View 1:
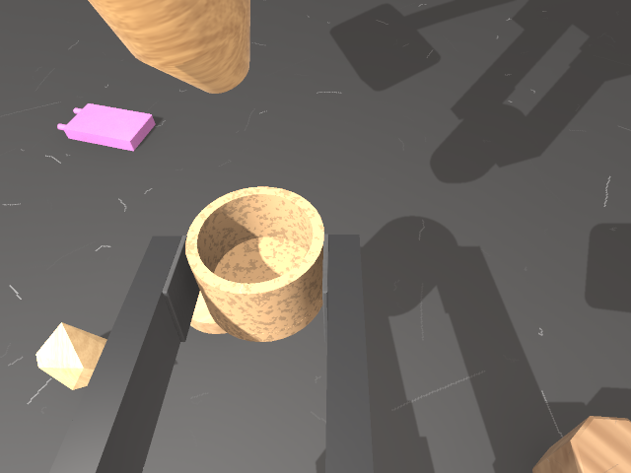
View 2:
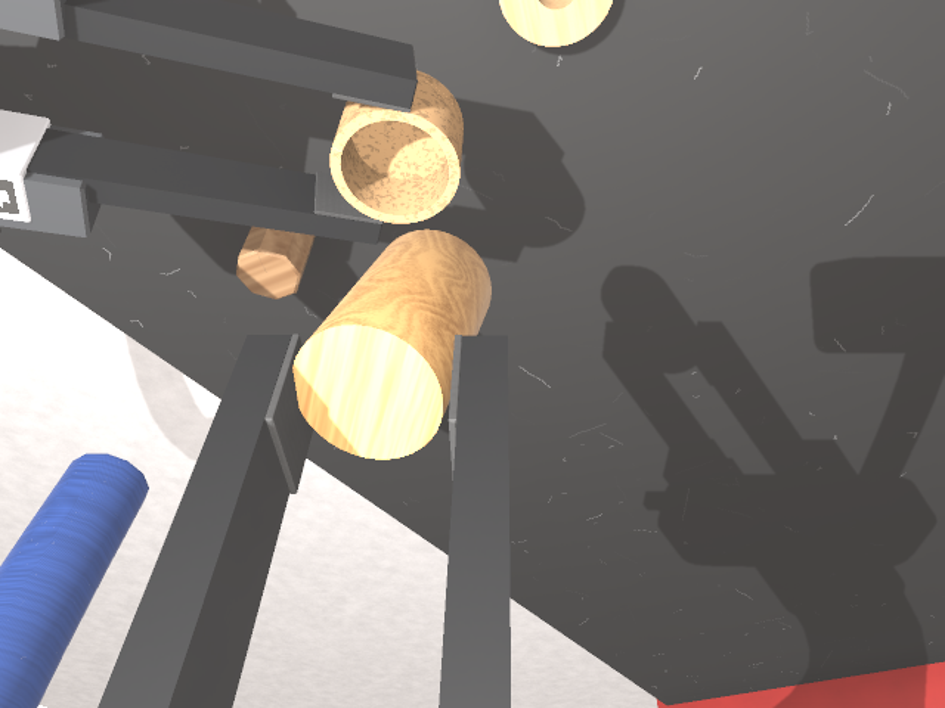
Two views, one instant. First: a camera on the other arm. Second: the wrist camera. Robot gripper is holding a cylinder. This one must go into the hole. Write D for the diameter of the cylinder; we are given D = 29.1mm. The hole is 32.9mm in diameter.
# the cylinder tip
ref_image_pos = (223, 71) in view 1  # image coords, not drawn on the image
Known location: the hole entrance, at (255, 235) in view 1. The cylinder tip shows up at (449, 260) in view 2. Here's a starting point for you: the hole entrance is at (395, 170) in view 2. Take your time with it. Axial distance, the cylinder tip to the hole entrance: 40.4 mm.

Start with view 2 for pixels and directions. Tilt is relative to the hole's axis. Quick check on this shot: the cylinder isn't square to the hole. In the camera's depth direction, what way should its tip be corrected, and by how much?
Toward the camera, 15.5°

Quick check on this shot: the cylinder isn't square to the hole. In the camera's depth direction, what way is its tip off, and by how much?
Away from the camera, 15.5°

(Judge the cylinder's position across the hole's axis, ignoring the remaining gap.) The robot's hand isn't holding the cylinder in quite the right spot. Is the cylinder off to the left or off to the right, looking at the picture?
It's off to the right.

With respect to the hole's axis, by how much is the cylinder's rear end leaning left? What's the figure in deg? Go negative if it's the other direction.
12.3

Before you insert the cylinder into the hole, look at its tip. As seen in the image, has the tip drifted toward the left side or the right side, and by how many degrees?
The right side, 12.3 degrees
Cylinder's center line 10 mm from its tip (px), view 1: (203, 39)
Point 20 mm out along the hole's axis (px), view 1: (243, 184)
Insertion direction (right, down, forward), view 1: [0.04, 0.64, 0.77]
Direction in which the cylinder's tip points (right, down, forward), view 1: [0.28, 0.41, 0.87]
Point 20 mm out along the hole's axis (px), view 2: (387, 209)
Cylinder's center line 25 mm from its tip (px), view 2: (425, 299)
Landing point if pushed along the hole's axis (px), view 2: (456, 175)
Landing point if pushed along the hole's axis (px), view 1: (248, 190)
